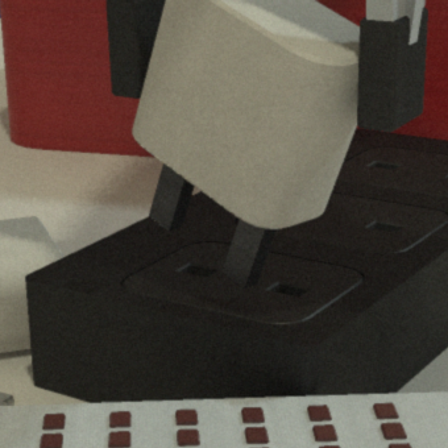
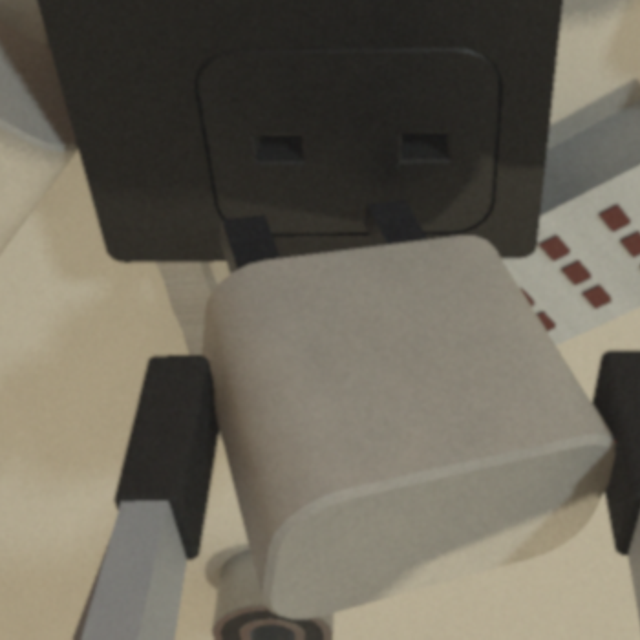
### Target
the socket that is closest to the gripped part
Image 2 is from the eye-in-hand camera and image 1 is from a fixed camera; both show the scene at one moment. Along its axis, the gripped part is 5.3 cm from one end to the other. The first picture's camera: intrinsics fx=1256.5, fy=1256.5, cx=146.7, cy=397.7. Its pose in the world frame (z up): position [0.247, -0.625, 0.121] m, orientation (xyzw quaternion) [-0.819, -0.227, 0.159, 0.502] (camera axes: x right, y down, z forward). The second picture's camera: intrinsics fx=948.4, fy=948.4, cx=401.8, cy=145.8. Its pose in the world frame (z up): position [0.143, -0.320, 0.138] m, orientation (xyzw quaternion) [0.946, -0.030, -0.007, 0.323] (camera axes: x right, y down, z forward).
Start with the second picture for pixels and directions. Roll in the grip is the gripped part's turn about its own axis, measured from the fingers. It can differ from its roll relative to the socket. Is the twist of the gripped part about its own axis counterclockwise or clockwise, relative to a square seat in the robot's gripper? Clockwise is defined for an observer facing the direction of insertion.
Clockwise
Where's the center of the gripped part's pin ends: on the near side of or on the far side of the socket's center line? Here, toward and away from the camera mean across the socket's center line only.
Far side
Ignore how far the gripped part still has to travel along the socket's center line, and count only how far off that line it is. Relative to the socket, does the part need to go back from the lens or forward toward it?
Forward toward the lens, 8 mm.
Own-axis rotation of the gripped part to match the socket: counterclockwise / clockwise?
Counterclockwise
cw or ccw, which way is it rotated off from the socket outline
cw
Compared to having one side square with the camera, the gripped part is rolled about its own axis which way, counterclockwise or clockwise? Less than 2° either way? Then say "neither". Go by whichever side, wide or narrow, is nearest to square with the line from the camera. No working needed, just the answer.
Clockwise
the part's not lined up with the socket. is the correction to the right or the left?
to the right
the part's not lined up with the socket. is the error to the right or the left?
to the left
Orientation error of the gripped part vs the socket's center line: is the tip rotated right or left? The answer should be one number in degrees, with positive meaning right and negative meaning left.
-20
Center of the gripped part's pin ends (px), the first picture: [201, 251]
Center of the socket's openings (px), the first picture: [242, 279]
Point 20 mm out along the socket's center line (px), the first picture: [242, 186]
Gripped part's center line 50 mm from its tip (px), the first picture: [273, 21]
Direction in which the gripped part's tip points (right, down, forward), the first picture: [-0.24, 0.76, 0.61]
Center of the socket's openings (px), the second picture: [352, 149]
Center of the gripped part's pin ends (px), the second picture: [314, 217]
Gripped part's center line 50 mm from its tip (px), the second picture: [440, 508]
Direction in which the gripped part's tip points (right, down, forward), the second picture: [-0.34, -0.59, 0.73]
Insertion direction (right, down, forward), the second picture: [-0.01, -0.61, 0.79]
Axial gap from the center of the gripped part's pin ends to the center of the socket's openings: 7 mm
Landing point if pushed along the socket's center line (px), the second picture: [317, 185]
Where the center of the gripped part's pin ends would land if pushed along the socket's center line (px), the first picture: [201, 284]
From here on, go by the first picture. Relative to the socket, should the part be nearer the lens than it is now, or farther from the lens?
Farther
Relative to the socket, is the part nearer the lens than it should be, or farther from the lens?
Nearer
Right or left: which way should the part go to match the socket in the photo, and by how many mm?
Right, 8 mm
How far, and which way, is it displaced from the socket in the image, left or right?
8 mm left
